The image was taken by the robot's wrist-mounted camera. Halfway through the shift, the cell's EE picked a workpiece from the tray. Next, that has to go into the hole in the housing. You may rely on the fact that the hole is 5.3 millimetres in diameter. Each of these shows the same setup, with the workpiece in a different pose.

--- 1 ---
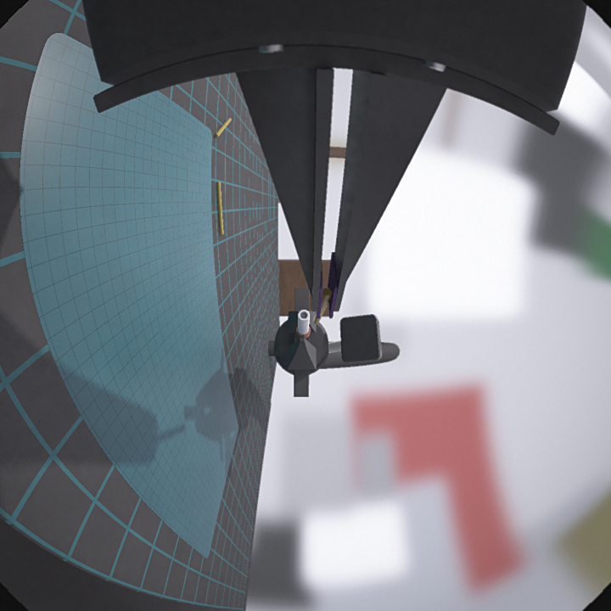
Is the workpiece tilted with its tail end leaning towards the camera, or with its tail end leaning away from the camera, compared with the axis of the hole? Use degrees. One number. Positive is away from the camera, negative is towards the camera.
-8
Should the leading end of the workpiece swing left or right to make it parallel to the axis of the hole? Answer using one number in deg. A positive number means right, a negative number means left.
+2
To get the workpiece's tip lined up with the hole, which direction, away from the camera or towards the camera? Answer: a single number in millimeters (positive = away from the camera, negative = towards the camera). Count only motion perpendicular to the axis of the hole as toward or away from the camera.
+4

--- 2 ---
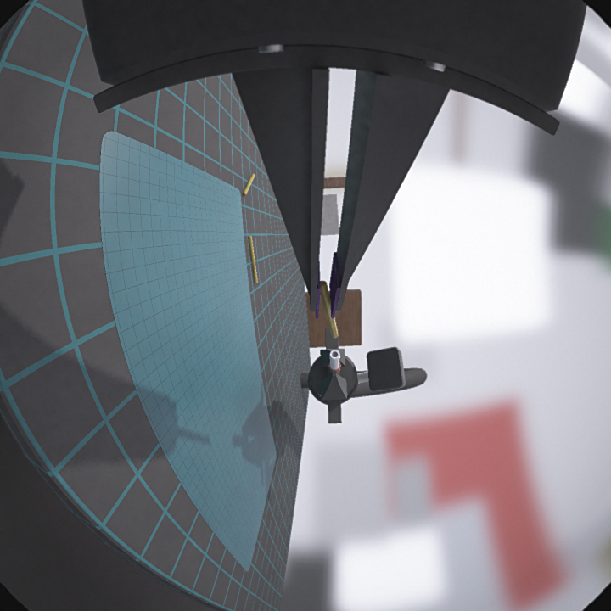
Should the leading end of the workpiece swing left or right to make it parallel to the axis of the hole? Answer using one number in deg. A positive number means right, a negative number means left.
-6
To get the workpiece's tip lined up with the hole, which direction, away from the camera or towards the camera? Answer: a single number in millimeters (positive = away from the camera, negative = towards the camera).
+2

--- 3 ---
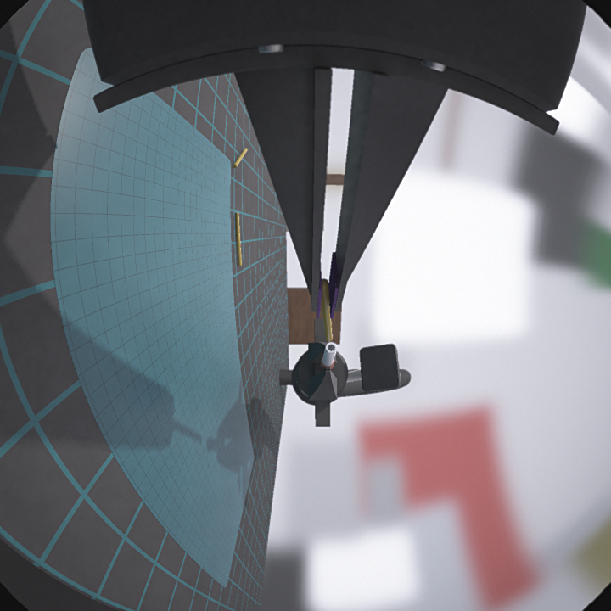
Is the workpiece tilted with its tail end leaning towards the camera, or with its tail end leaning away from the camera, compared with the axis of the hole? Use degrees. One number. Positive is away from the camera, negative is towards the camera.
+2
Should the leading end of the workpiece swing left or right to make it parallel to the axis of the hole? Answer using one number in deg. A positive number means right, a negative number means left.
-8
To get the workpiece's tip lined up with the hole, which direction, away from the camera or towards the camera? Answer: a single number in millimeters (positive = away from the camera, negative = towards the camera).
-1

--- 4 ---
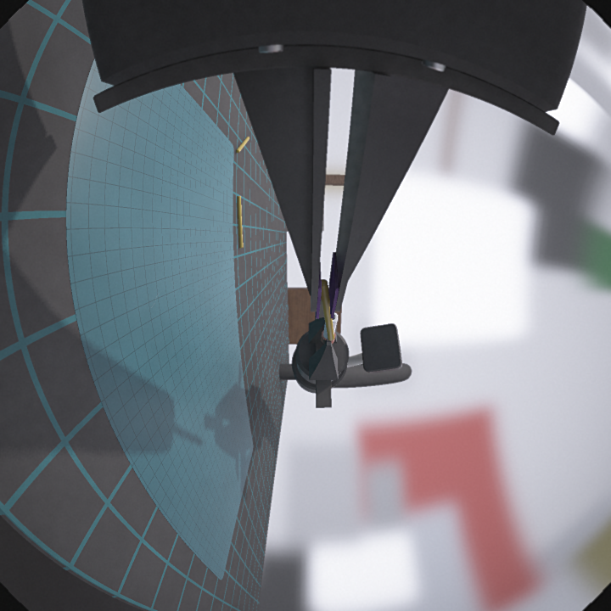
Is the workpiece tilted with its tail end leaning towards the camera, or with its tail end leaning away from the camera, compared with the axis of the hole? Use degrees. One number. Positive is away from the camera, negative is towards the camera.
+1
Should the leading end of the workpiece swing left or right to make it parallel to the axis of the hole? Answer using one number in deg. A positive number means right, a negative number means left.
-9
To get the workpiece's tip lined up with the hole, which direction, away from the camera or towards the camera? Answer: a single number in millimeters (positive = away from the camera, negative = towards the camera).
+17

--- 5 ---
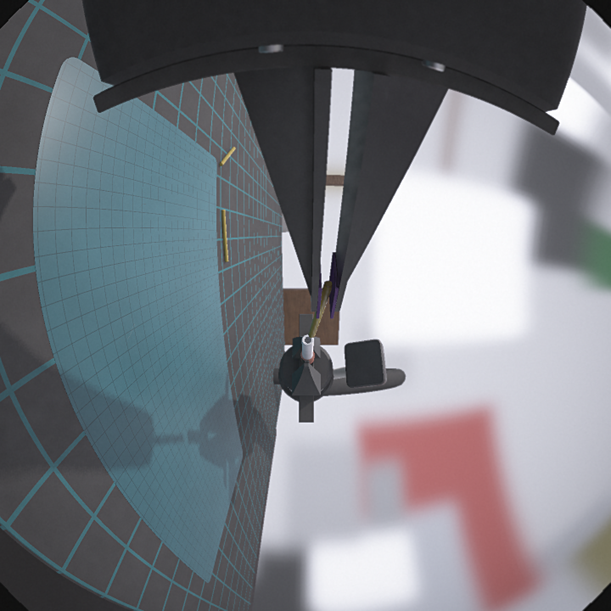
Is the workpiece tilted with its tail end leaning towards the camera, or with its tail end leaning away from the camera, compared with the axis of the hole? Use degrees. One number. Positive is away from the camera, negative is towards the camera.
0
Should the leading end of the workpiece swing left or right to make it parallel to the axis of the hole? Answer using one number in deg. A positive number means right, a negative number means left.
+7
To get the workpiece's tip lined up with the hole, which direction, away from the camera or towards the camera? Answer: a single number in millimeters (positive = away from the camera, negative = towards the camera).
0

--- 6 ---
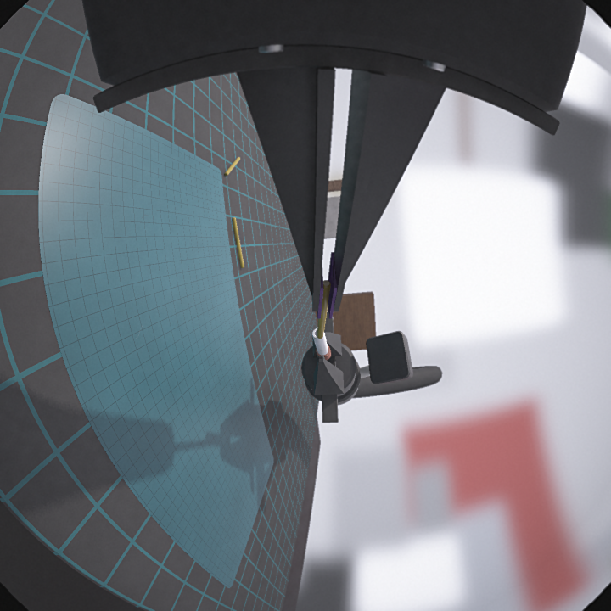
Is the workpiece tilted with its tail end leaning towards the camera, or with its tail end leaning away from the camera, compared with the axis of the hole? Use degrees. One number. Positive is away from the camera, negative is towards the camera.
-4
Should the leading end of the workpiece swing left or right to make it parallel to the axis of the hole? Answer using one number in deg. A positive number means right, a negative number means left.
+9
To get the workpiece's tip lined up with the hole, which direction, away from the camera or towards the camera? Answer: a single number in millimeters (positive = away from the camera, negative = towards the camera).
+3

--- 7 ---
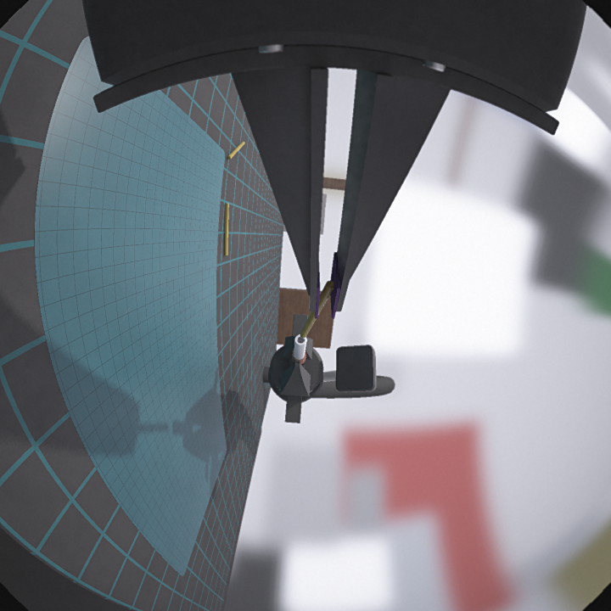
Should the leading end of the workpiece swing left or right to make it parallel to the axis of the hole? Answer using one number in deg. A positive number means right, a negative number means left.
+10
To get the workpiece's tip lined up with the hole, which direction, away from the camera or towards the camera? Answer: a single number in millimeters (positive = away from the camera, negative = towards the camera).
0

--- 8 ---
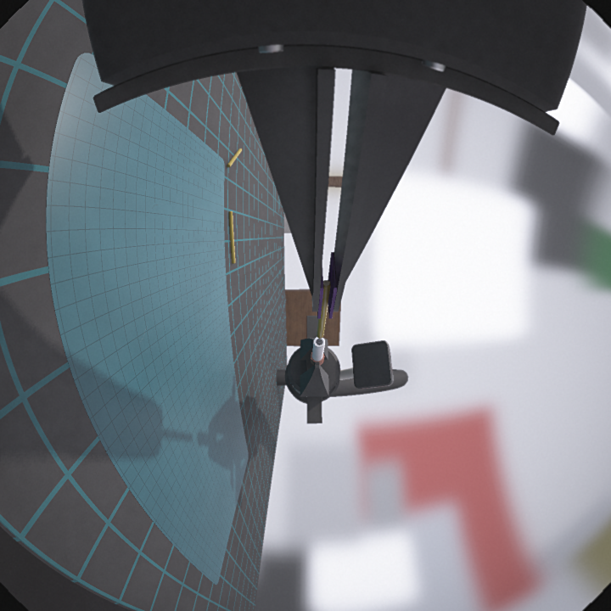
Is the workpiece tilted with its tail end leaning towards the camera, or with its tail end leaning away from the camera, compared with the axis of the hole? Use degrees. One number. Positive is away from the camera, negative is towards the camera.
0
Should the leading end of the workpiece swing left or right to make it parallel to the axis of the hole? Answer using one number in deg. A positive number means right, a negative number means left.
0
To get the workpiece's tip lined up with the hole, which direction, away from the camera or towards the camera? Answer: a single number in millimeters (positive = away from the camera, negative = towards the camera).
0
